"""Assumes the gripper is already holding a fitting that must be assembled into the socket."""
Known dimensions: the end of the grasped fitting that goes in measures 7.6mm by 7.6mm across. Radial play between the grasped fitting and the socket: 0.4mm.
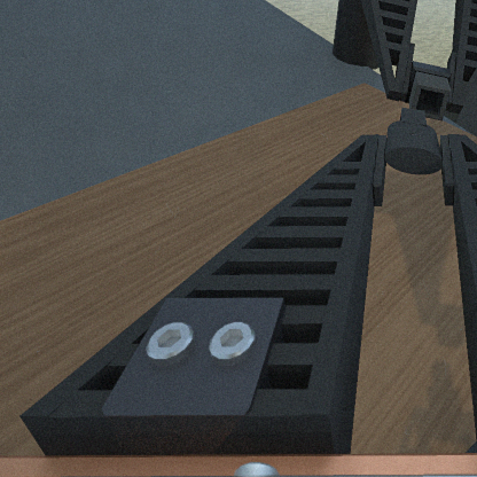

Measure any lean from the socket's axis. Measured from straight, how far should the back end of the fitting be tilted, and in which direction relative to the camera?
5.6°, away from the camera
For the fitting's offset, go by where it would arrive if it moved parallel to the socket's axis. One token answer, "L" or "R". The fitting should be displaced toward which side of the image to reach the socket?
R
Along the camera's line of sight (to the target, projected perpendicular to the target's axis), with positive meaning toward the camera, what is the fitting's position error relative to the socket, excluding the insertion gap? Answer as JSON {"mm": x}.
{"mm": -1.0}
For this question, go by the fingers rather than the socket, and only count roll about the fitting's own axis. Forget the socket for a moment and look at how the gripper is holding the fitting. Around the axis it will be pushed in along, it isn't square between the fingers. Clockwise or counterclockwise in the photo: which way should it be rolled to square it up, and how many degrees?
counterclockwise, 9.9 degrees
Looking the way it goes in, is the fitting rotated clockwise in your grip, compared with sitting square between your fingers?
Yes
